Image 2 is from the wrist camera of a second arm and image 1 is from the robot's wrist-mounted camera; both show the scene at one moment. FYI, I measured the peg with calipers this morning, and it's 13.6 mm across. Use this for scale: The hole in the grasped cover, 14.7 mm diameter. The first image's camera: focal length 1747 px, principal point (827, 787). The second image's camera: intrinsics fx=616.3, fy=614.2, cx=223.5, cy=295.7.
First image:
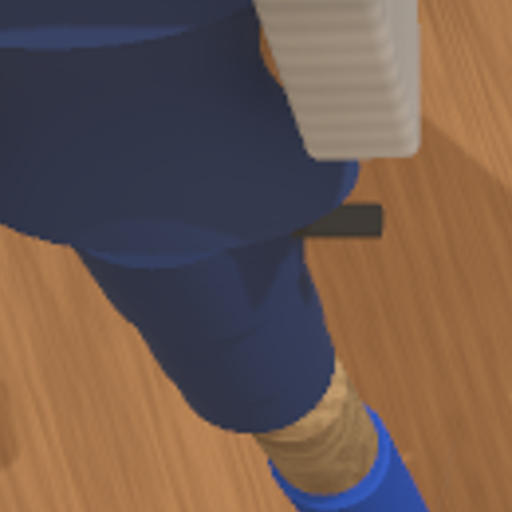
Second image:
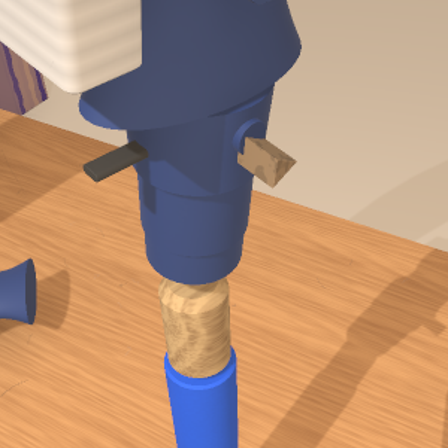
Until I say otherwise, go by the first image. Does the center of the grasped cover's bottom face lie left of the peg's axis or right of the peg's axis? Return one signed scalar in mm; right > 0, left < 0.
-1.5
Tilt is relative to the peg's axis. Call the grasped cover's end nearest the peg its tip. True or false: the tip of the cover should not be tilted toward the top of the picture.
False
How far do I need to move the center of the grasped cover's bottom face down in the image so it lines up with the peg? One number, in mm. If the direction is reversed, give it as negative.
-0.8
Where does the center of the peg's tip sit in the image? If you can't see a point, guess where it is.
(283, 380)
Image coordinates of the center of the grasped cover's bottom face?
(256, 364)
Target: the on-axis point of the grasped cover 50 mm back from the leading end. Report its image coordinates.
(111, 70)
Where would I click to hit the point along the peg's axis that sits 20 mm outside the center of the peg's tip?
(238, 308)
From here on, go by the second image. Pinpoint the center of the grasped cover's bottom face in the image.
(194, 249)
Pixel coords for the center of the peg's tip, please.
(192, 280)
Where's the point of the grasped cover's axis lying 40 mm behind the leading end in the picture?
(198, 45)
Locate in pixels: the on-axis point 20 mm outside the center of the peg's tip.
(185, 195)
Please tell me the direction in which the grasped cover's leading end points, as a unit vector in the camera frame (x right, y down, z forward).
[-0.05, 0.62, 0.78]
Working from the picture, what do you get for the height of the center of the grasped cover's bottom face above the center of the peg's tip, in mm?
6.7 mm
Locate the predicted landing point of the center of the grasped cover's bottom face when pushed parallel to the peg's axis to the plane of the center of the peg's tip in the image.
(196, 274)
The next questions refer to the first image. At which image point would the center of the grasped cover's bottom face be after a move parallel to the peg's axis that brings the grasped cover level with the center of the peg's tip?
(271, 386)
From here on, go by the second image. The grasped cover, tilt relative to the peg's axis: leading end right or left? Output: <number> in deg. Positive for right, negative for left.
-4
